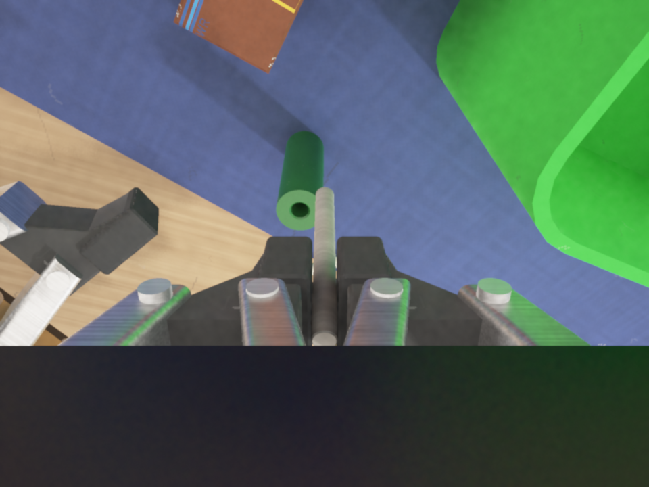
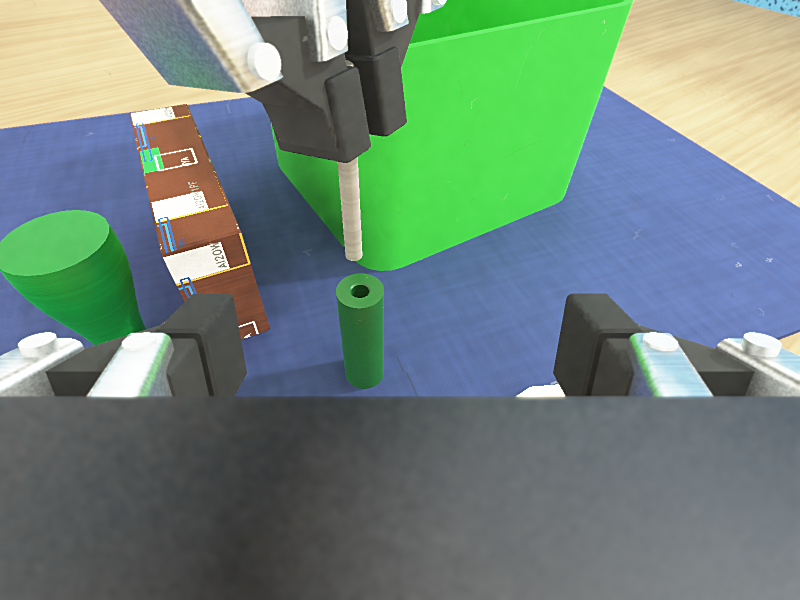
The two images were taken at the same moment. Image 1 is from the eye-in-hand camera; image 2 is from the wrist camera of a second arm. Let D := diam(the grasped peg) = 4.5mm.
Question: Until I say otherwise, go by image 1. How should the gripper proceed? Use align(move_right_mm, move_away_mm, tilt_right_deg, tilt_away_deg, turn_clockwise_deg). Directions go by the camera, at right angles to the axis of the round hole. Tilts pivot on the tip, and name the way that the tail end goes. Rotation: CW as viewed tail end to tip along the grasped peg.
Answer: align(-6.2, 7.3, 0, 0, 0)
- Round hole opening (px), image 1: [299, 210]
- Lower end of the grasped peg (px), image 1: [324, 194]
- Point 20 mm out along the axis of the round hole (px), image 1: [295, 257]
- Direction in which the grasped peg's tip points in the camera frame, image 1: [0.00, -0.59, 0.81]
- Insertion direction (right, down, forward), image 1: [0.00, -0.59, 0.81]
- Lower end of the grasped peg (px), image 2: [354, 255]
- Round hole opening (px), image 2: [360, 290]
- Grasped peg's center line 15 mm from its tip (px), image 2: [350, 209]
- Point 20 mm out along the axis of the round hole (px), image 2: [356, 229]
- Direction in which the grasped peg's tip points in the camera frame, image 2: [-0.03, 0.67, 0.74]
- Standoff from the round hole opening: 3.4 mm
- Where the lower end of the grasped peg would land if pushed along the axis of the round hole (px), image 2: [354, 265]
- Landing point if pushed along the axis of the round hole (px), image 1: [324, 187]
